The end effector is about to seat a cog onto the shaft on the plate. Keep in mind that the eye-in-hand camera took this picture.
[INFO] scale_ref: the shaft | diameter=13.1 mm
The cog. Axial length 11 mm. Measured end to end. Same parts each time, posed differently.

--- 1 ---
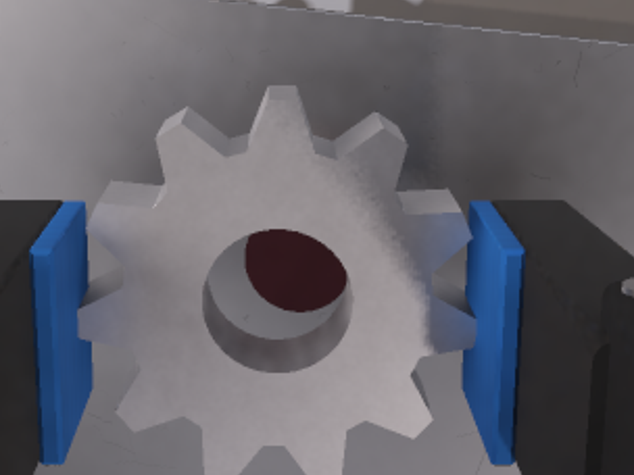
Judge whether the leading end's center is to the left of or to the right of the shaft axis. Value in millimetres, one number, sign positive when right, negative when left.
-1.8
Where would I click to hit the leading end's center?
[277, 273]
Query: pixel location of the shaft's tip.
[298, 259]
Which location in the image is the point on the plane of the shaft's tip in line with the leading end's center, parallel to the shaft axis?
[283, 258]
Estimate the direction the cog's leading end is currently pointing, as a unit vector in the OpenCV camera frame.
[0.00, -0.26, 0.96]
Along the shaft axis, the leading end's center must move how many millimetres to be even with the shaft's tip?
6.6 mm

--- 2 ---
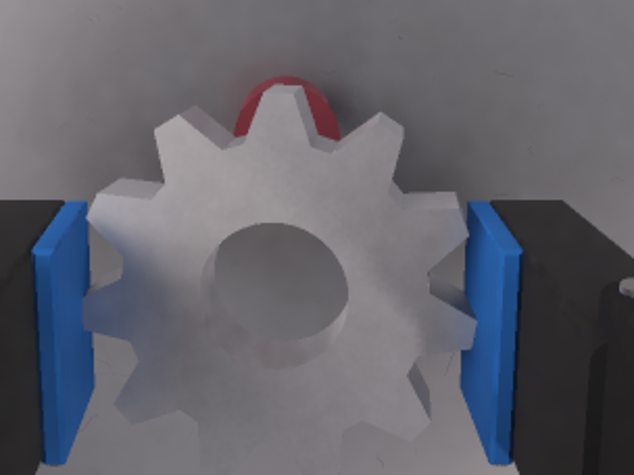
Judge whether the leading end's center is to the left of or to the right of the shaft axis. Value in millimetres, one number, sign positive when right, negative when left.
-0.5
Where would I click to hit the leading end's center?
[283, 273]
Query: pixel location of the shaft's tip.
[286, 139]
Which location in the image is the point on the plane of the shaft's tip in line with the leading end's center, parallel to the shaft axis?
[282, 249]
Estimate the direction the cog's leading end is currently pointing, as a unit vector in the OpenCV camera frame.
[0.10, -0.20, 0.97]
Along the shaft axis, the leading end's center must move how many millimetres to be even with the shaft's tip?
Unclear when looking along the axis: about 3 to 20 mm. A side view would help.

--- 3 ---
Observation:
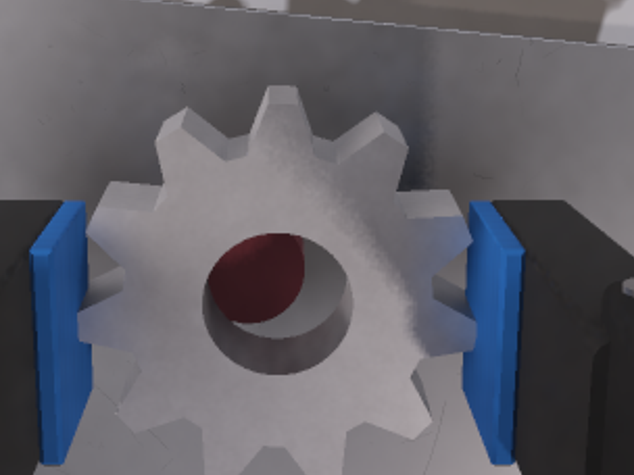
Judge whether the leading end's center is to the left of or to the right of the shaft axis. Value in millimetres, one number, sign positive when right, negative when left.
3.4
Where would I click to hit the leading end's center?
[277, 272]
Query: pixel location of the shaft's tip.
[247, 269]
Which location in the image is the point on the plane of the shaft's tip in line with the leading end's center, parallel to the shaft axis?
[277, 270]
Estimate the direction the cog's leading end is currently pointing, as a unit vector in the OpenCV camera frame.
[0.00, -0.30, 0.96]
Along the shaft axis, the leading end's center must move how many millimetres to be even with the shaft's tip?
0.8 mm

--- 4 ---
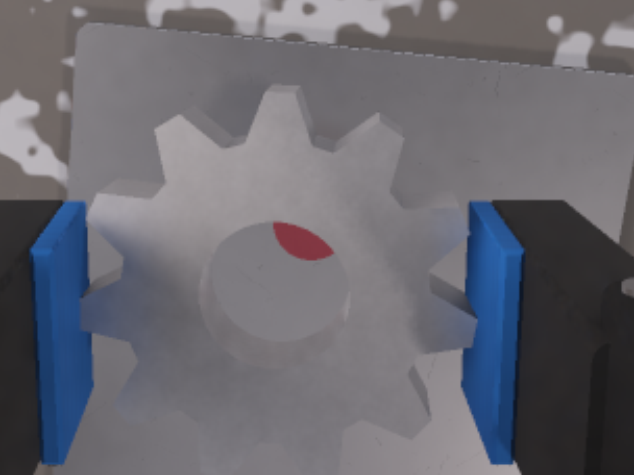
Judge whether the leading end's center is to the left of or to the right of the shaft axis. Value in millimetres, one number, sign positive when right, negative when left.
-5.4
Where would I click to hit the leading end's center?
[281, 273]
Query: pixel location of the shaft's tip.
[311, 223]
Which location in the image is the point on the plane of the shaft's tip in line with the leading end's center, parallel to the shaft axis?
[279, 150]
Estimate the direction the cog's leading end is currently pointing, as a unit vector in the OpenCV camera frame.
[0.07, -0.20, 0.98]
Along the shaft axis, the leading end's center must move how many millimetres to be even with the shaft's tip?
69.2 mm

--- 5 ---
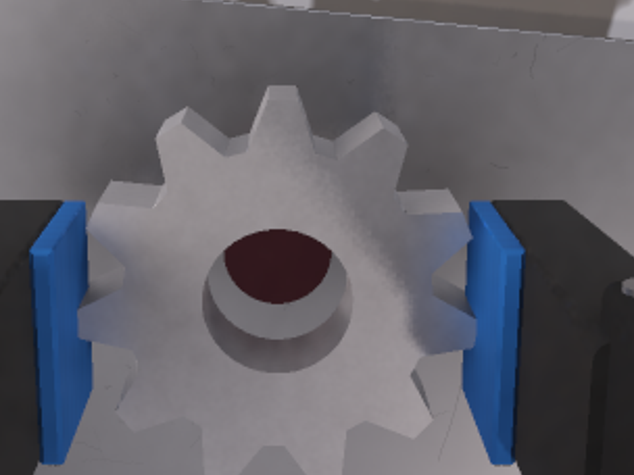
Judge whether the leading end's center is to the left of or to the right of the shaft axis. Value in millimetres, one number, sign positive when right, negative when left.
0.0
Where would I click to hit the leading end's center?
[277, 273]
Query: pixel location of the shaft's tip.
[277, 252]
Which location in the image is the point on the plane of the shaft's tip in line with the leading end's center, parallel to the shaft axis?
[277, 252]
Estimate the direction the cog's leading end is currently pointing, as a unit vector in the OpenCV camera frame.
[0.00, -0.26, 0.96]
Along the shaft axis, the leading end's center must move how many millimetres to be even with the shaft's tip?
9.0 mm

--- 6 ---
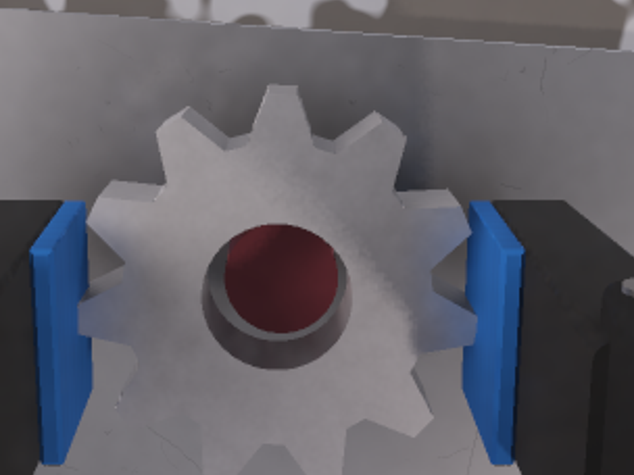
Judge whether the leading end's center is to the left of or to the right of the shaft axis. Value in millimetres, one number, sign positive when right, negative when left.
-0.4
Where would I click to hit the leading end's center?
[277, 273]
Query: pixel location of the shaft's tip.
[281, 278]
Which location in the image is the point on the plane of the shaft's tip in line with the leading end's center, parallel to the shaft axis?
[277, 273]
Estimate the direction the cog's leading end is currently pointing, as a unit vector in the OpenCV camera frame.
[0.01, -0.22, 0.98]
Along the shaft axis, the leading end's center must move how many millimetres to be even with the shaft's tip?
Unclear when looking along the axis: about 0 to 6 mm. A side view would help.

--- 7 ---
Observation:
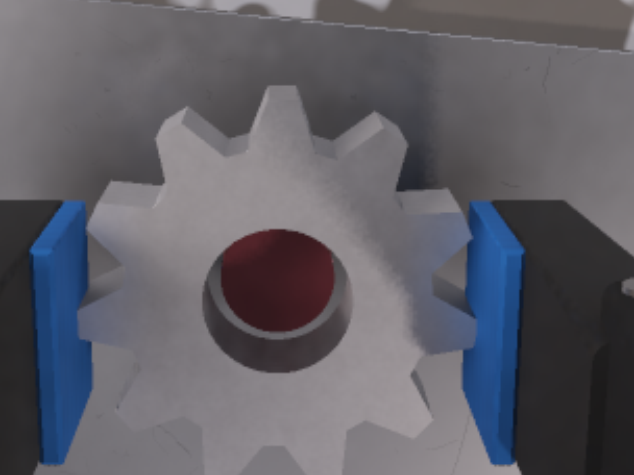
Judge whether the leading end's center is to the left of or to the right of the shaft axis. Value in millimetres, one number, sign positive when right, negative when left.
0.0
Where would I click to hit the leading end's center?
[277, 273]
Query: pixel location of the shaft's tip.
[277, 278]
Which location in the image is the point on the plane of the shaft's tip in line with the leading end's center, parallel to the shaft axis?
[277, 272]
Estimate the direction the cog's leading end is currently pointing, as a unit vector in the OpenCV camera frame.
[0.00, -0.26, 0.96]
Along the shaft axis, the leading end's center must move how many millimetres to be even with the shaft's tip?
0.2 mm

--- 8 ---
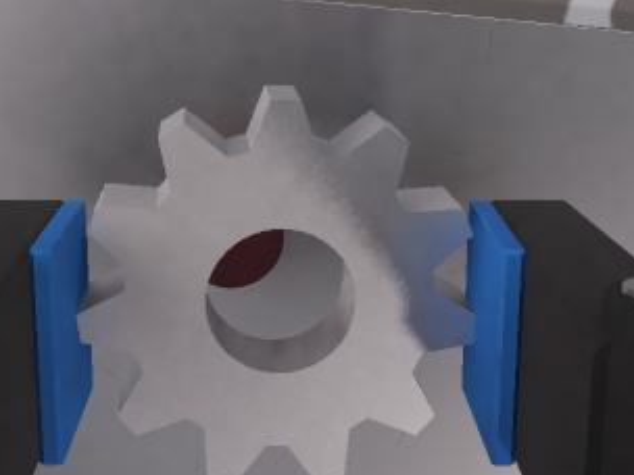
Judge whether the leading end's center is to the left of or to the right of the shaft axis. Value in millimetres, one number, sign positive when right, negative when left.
5.3
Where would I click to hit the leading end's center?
[273, 273]
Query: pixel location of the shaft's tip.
[230, 236]
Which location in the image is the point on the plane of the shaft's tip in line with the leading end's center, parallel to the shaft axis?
[274, 250]
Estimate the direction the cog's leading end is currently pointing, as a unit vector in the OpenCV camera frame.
[-0.07, -0.26, 0.96]
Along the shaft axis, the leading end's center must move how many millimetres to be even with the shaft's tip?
Unclear when looking along the axis: about 0 to 16 mm. A side view would help.
